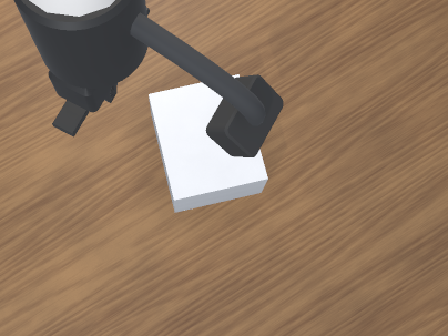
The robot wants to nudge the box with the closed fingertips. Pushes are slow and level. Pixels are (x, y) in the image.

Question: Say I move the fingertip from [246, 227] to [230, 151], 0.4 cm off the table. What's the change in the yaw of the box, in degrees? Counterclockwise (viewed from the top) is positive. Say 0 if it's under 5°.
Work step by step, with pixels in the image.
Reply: In the image, it goes mostly up.
The center of mass is at [206, 144]. Projected to the push's height, it's at [205, 151].
The push's line passes right of the center of mass.
Pushing up, right of the center of mass, turns it counterclockwise.
Answer: 36
